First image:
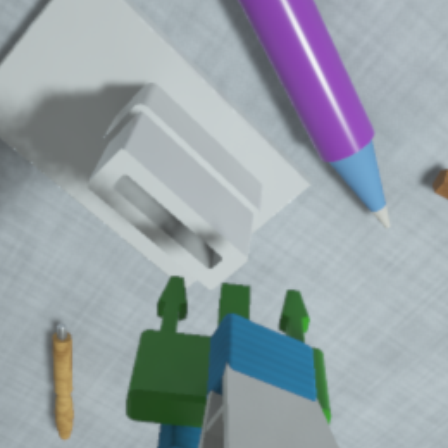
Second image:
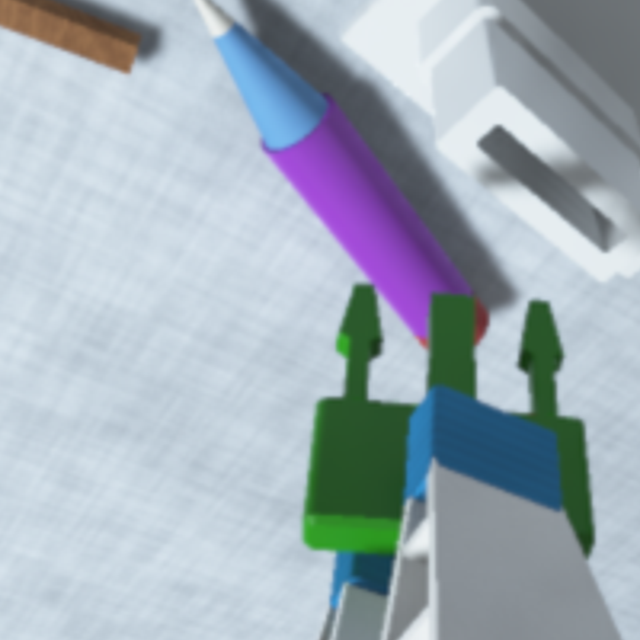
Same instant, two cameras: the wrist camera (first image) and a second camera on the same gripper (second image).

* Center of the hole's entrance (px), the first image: (169, 223)
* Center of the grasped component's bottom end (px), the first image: (234, 291)
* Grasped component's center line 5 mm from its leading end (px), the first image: (234, 302)
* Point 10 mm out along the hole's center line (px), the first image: (163, 242)
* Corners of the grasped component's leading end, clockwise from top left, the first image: (170, 275), (301, 290), (297, 307), (168, 292)
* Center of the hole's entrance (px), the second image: (555, 192)
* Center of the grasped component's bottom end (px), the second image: (451, 303)
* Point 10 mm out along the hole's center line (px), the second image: (562, 224)
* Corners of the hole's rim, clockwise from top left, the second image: (473, 144), (498, 122), (629, 236), (605, 254)
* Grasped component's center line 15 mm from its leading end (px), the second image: (450, 370)
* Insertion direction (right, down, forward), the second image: [-0.09, -0.71, 0.69]
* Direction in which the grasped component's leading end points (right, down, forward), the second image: [-0.02, -0.76, 0.65]
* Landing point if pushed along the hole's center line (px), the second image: (441, 194)
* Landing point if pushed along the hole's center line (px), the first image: (244, 228)

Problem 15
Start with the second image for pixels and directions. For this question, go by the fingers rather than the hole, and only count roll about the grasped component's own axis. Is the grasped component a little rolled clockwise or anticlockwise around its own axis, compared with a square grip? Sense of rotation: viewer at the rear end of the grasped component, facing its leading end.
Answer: Anticlockwise

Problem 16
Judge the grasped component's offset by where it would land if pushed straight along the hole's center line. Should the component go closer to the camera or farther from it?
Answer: Farther

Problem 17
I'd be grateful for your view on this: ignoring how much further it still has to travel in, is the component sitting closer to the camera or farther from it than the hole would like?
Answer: closer

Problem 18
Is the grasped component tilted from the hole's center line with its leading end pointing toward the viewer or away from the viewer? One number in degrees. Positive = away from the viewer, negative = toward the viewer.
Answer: -3

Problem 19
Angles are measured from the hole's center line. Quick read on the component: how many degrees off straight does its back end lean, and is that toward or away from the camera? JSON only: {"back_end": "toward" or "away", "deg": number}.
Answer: {"back_end": "away", "deg": 3}

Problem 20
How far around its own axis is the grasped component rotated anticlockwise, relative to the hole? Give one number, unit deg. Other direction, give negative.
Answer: +37

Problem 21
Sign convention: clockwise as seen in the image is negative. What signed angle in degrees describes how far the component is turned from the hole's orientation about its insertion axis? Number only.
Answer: 37

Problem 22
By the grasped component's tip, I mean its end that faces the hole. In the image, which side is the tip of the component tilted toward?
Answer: Right

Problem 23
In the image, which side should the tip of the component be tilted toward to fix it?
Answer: Left
